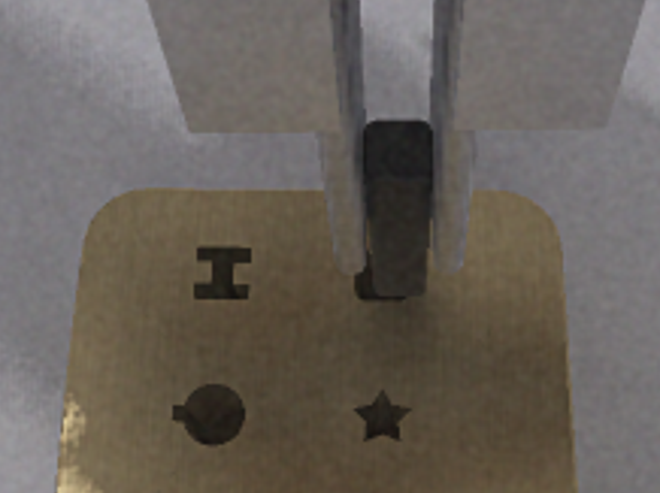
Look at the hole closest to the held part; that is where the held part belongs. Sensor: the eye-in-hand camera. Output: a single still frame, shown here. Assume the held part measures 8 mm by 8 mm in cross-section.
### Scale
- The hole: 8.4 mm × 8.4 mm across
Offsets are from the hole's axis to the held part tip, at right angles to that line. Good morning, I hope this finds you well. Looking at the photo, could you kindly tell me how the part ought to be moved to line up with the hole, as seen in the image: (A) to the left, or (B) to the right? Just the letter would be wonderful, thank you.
A
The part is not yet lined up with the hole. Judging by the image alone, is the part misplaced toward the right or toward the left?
Toward the right
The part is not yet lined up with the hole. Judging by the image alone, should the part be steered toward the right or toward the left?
Toward the left
